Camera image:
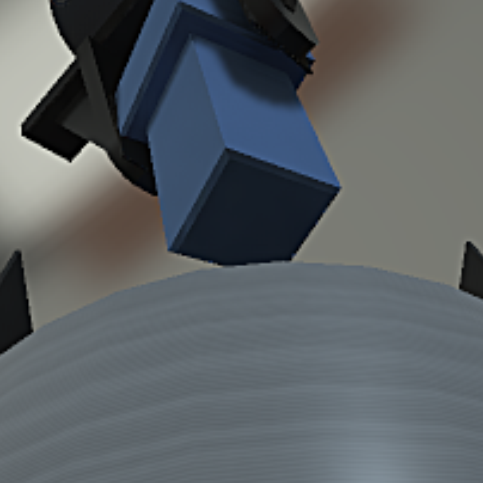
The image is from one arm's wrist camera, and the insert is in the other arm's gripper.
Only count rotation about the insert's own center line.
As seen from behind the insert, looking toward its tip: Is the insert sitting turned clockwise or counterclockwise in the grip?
Clockwise
